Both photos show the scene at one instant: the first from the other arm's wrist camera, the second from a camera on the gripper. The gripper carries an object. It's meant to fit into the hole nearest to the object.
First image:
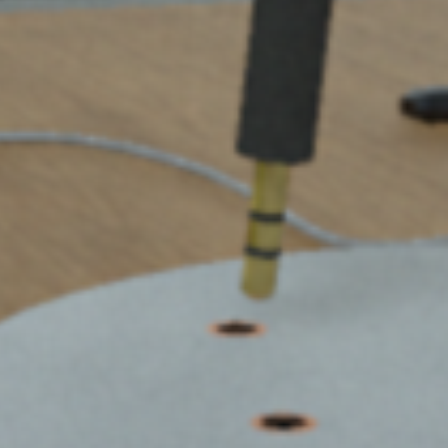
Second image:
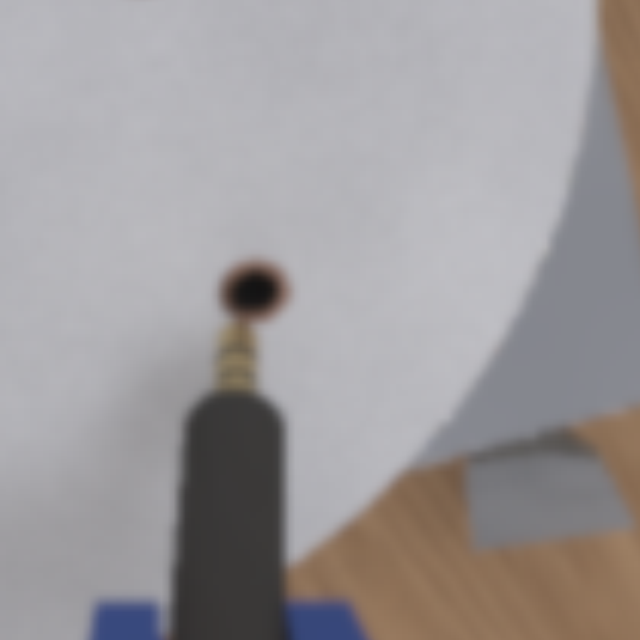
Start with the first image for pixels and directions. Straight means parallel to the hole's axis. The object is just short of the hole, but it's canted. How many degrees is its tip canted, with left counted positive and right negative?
+6°
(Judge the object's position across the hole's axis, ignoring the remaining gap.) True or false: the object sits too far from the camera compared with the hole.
True
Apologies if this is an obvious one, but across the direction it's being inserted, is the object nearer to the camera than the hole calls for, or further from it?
further
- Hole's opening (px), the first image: x=236, y=329
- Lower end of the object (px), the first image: x=256, y=296
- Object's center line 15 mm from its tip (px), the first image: x=275, y=144
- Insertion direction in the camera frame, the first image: [-0.03, 0.99, 0.10]
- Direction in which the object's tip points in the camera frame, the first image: [-0.12, 0.98, 0.12]
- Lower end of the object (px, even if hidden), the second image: x=238, y=337
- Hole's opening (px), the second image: x=254, y=291
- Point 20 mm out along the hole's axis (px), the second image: x=279, y=427
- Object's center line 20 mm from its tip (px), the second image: x=233, y=476
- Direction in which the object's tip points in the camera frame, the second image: [0.10, -0.53, 0.84]
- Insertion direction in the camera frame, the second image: [0.00, -0.54, 0.84]
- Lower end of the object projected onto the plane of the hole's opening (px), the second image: x=235, y=321
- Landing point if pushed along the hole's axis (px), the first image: x=256, y=322
